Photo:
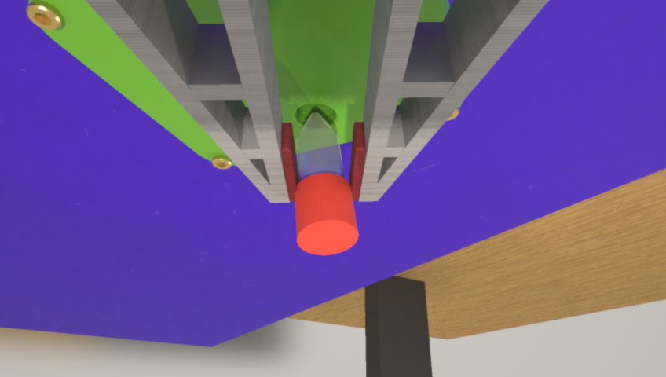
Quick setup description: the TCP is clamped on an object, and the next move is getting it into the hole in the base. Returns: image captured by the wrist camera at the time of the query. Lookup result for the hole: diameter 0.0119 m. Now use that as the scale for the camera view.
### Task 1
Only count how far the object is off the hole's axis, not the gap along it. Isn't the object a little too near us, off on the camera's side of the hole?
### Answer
Yes
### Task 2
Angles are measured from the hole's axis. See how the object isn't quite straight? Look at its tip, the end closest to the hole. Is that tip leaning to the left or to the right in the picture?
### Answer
Left
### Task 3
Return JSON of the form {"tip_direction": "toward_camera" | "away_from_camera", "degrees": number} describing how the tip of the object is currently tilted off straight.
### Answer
{"tip_direction": "away_from_camera", "degrees": 13}
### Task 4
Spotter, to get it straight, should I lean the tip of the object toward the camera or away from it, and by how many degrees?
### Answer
Toward the camera, 13°
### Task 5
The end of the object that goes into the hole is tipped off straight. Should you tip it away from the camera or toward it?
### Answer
toward
